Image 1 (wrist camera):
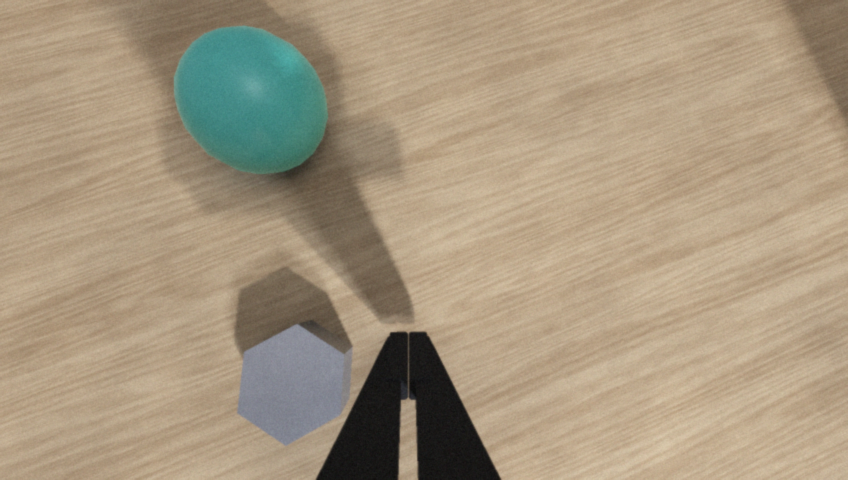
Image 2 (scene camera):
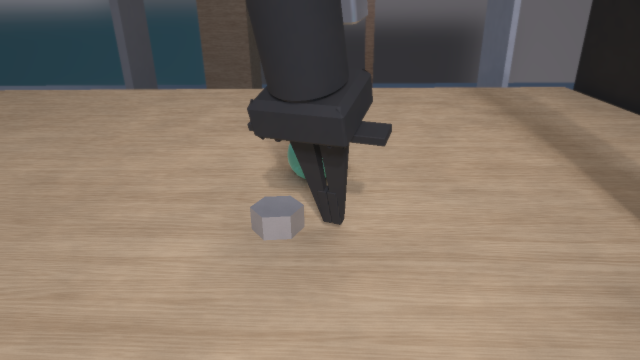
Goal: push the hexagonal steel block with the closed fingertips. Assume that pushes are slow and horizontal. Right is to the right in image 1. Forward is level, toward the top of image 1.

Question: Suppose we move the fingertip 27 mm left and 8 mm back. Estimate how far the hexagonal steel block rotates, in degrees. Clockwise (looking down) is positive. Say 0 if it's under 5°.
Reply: 0

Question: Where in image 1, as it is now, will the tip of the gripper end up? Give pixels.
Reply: (338, 362)

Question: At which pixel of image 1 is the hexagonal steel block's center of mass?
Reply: (300, 376)

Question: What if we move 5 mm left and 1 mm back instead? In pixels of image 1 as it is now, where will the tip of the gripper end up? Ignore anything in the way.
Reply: (396, 341)

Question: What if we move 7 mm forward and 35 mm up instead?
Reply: (408, 331)
